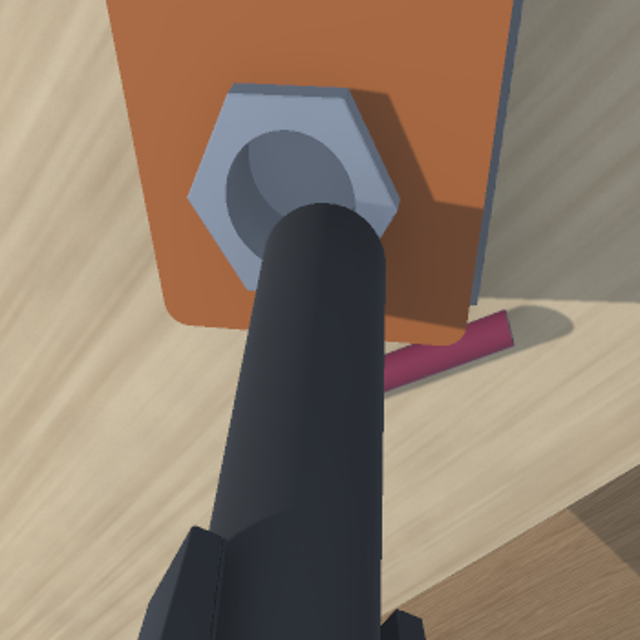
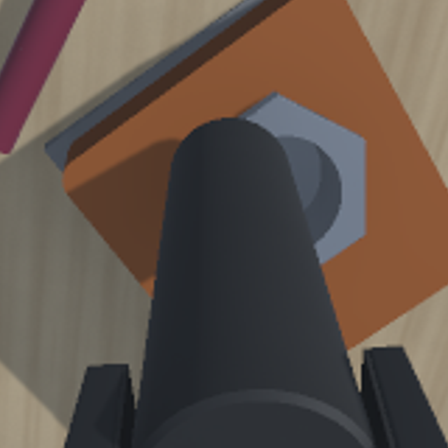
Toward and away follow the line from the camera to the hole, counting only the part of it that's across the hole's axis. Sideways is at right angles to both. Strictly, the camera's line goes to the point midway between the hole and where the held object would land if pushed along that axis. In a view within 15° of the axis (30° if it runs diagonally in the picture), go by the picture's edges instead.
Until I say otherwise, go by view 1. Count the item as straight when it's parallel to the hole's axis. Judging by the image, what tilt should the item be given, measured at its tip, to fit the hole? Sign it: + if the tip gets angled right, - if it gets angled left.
6.3°
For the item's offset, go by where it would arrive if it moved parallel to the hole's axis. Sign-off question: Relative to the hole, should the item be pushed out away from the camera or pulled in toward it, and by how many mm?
In toward the camera, 9.1 mm
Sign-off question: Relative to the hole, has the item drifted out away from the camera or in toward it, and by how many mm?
Out away from the camera, 9.1 mm
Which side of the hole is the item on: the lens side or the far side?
the far side
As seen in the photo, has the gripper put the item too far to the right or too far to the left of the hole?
It has put it too far to the right.
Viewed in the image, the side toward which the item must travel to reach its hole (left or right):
Left
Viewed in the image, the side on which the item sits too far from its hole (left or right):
Right
